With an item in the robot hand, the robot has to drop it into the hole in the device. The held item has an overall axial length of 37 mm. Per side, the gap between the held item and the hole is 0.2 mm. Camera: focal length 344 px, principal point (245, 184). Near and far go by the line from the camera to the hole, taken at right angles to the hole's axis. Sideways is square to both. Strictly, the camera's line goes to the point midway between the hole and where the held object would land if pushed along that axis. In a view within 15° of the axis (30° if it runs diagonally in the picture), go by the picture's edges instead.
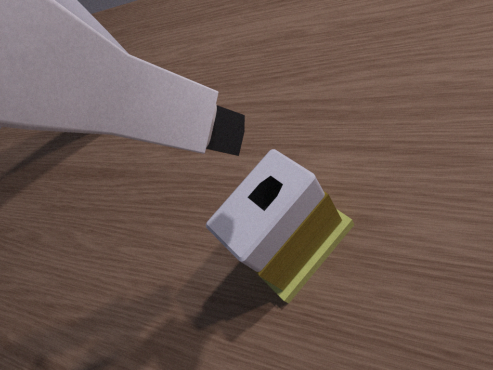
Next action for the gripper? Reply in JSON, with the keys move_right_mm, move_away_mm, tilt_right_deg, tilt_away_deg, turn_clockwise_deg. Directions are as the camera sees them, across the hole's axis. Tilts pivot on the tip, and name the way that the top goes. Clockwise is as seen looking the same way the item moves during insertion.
{"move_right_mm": -4.5, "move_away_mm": -0.9, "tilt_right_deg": 25, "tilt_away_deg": 4, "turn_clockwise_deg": 16}
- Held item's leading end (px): (232, 133)
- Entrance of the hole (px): (266, 191)
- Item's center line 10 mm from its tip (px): (212, 128)
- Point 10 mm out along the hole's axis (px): (258, 182)
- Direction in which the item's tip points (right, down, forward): [0.67, 0.09, 0.74]
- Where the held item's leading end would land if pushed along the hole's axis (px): (272, 184)
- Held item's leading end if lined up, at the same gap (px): (224, 143)
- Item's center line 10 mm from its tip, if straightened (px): (220, 117)
